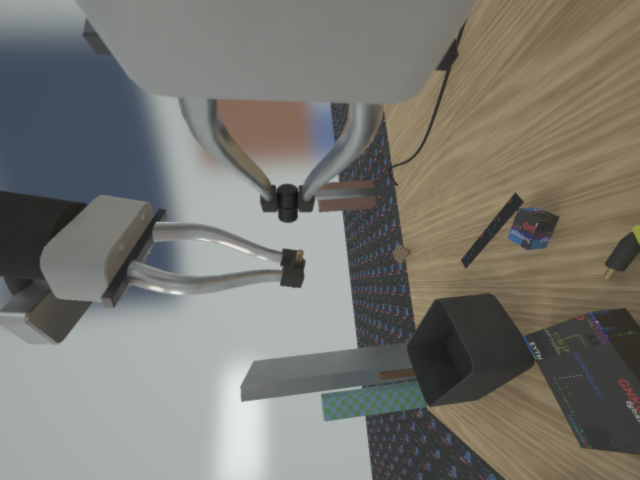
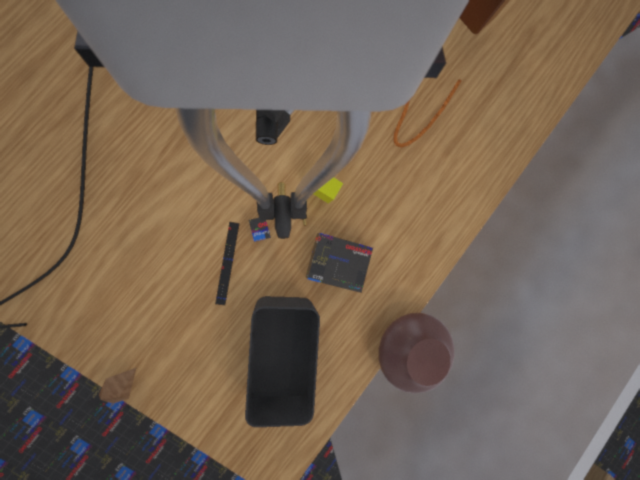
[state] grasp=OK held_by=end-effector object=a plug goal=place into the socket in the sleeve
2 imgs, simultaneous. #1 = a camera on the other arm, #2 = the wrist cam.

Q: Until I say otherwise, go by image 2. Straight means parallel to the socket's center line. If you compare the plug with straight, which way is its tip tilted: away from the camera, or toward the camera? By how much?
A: Away from the camera, 8 degrees

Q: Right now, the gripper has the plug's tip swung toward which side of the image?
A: Left

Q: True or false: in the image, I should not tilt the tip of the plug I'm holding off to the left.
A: True

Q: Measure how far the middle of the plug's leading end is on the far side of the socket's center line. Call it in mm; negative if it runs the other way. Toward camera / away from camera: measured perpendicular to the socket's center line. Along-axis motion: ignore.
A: 8.7
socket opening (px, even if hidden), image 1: (288, 216)
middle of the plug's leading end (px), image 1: (300, 251)
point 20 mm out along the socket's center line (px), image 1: (288, 237)
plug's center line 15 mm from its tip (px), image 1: (297, 264)
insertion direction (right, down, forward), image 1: [0.05, -0.73, -0.68]
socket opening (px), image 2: (266, 140)
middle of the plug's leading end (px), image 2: (281, 183)
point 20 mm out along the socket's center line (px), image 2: (265, 170)
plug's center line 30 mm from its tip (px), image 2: (283, 224)
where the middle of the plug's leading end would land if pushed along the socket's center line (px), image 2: (281, 146)
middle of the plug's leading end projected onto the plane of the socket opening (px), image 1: (301, 225)
